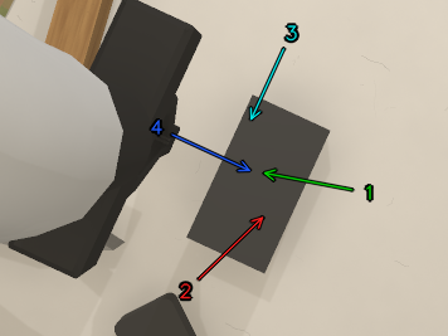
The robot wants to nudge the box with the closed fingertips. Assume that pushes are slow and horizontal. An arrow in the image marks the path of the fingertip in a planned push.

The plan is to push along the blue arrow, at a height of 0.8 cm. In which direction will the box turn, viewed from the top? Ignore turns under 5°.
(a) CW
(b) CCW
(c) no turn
c
